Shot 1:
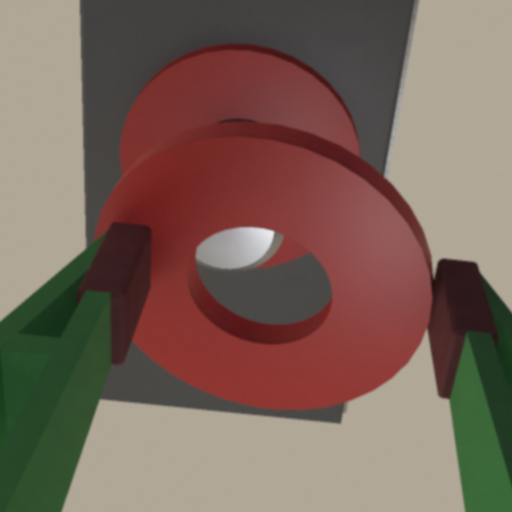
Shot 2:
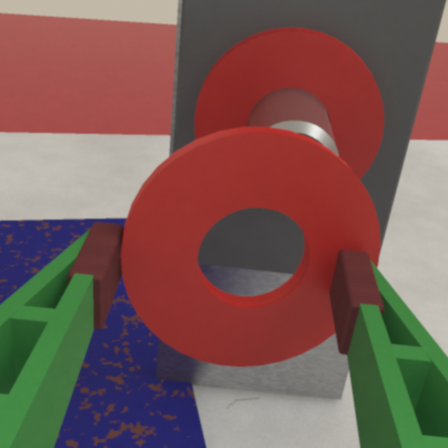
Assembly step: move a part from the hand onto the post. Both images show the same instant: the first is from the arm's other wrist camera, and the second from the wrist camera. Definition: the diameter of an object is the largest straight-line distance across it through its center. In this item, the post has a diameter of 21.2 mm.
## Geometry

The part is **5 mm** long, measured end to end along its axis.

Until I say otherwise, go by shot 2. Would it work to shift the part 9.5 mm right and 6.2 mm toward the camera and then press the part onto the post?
No. Swing the part's back end 9° left and 5° away from the camera, pivoting on its leading end. Then make that move, and guide it straight on.
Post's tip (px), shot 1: x=225, y=228
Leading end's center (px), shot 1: x=265, y=269
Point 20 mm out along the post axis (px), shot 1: x=210, y=291
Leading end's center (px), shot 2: x=250, y=248
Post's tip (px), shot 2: x=293, y=168
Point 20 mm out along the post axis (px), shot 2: x=297, y=210
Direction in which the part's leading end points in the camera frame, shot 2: [-0.13, -0.40, 0.91]
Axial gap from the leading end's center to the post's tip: 23.9 mm
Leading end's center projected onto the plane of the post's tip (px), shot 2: x=252, y=194
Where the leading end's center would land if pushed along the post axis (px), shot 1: x=276, y=195

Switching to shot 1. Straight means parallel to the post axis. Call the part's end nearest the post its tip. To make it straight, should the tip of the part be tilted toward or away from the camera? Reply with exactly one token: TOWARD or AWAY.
AWAY
